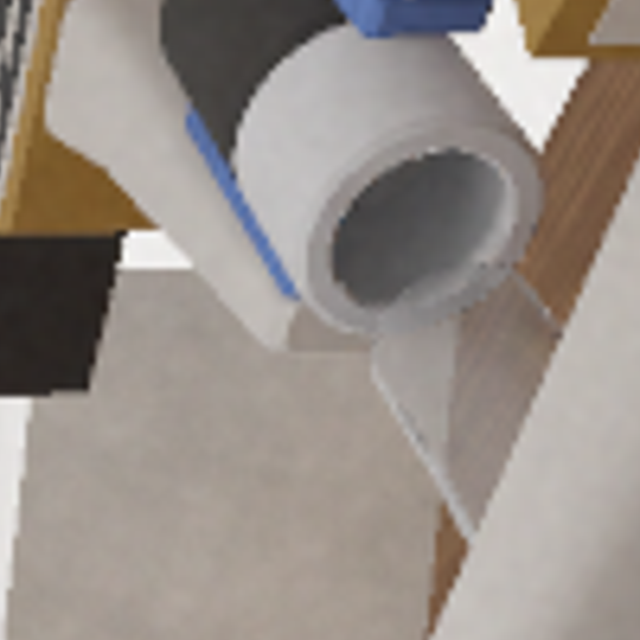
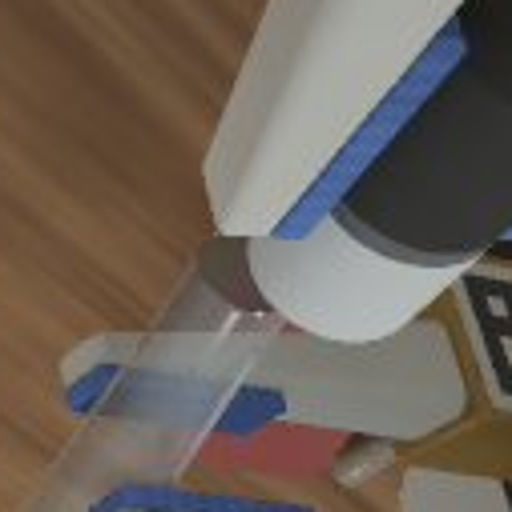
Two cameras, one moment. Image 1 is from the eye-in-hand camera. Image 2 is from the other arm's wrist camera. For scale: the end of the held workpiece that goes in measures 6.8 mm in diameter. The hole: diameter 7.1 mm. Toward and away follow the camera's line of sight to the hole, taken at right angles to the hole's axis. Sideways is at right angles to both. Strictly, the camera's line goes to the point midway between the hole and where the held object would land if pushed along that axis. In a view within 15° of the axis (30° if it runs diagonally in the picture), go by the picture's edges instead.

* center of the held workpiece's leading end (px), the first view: (451, 334)
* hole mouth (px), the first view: (422, 233)
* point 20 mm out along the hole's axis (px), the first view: (604, 509)
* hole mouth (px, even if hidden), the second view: (331, 269)
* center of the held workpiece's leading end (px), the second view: (253, 268)
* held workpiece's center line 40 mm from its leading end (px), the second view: (88, 510)
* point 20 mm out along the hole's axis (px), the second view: (202, 405)
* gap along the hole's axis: 2.5 mm
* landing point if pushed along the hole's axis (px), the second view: (270, 248)
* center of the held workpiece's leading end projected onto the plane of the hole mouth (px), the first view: (431, 304)
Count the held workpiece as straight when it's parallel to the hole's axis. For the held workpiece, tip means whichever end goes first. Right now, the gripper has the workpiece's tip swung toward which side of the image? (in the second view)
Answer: Left
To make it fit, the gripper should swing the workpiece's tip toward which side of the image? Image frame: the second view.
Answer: Right
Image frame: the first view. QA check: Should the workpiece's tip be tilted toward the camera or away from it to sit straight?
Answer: The tip should be tilted 4° toward the camera.
